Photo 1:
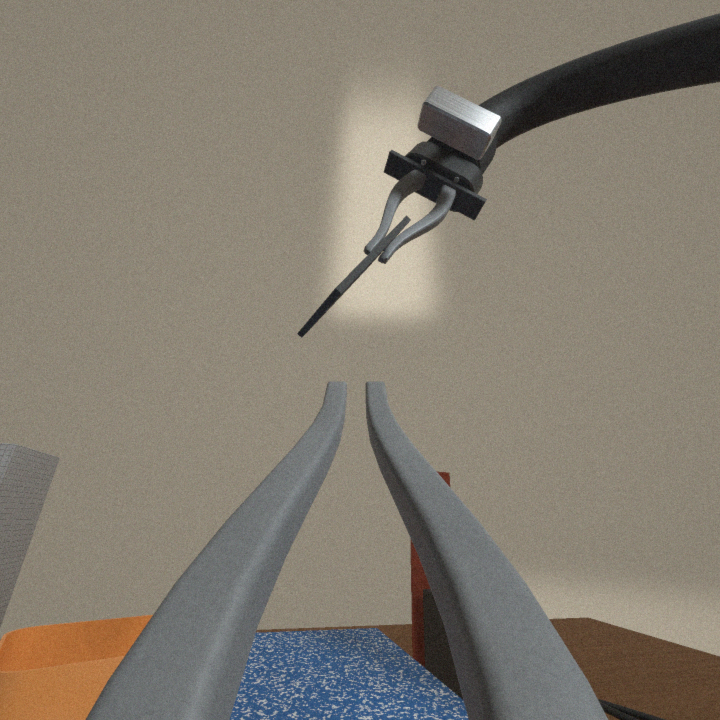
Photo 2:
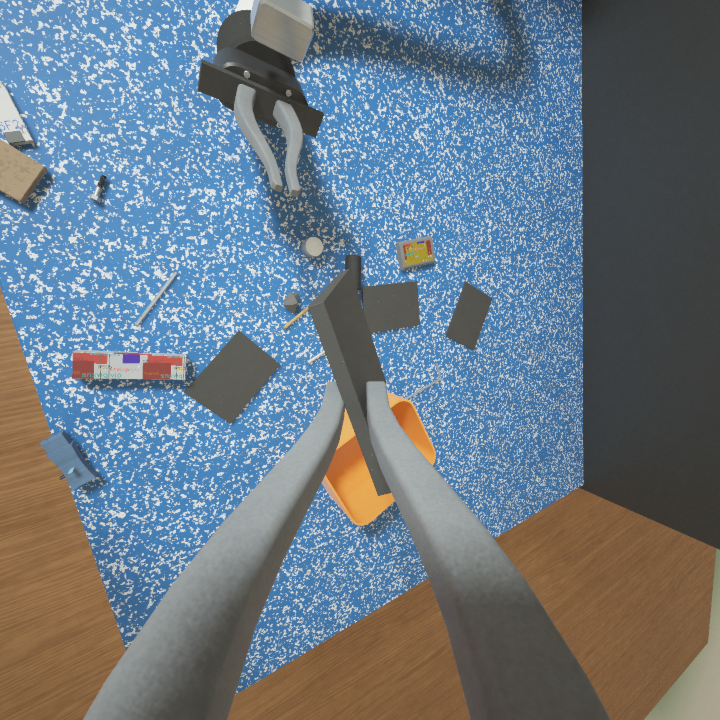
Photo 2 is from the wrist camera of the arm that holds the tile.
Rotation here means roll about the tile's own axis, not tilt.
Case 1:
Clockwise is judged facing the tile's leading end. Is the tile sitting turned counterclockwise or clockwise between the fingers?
clockwise
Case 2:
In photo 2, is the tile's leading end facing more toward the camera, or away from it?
away
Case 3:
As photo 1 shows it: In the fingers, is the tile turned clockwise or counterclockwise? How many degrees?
clockwise, 17.9 degrees
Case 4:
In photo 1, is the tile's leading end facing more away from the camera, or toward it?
toward
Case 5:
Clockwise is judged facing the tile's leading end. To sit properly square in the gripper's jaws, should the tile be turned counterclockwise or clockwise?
counterclockwise
